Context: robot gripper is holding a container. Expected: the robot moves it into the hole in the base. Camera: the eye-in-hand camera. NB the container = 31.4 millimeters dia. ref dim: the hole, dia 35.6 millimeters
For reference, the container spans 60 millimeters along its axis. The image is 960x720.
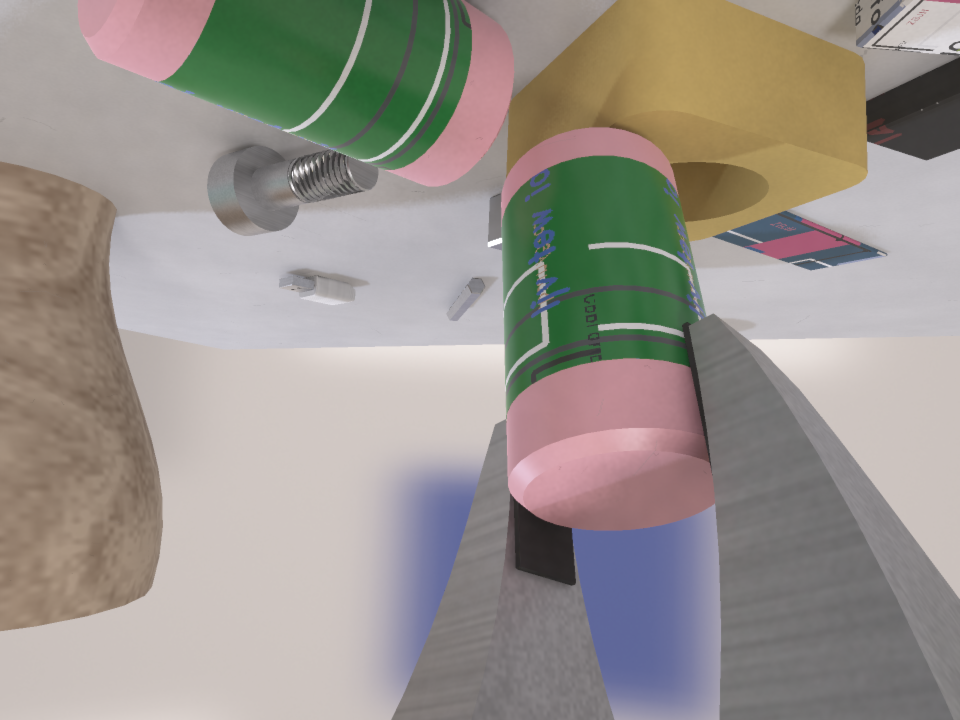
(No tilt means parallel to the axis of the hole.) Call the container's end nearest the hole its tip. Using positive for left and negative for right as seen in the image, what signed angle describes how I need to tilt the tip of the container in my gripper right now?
-7.7°
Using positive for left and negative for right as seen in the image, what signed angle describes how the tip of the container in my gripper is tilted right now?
7.7°
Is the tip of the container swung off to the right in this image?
No.
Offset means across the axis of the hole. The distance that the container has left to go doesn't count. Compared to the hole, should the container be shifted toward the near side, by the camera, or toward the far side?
Toward the far side, 25 mm.
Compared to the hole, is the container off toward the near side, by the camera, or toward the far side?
Toward the near side, 25 mm.
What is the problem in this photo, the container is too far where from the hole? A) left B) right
A
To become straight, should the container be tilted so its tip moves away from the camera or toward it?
It should be tilted so its tip moves toward the camera.
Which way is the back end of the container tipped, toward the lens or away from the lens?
Toward the lens
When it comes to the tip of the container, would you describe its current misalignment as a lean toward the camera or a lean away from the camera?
Away
